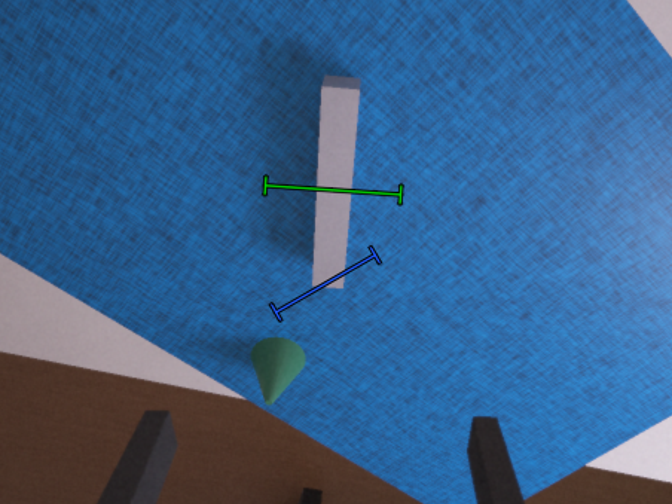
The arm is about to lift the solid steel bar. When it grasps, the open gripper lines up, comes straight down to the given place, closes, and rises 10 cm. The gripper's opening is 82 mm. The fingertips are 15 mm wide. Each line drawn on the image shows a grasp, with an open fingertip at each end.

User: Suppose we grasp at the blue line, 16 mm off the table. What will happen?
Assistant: A finger catches its edge, and pushes it aside.
